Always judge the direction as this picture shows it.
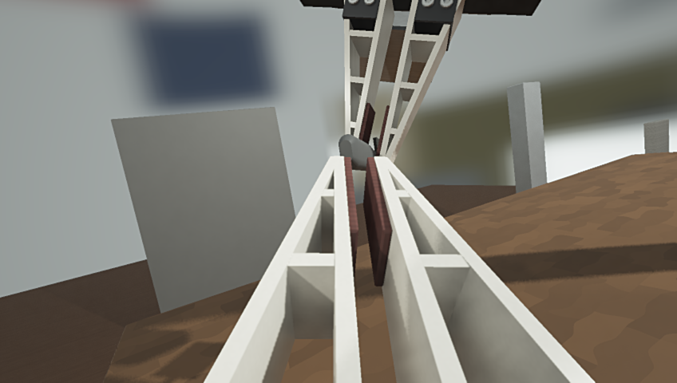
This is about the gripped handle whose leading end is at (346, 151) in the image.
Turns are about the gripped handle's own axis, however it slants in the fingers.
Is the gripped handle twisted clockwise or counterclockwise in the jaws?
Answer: counterclockwise
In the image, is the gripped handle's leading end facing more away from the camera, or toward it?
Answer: toward
